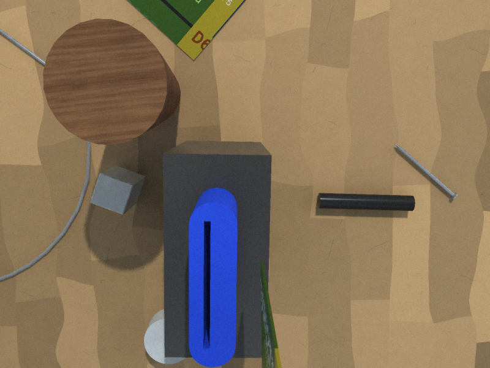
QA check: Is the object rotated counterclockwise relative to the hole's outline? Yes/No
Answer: Yes
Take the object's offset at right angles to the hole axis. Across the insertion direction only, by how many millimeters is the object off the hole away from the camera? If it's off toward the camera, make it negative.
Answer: +13 mm
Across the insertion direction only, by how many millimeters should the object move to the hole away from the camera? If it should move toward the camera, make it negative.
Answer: -13 mm
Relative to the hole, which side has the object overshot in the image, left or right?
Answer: Right
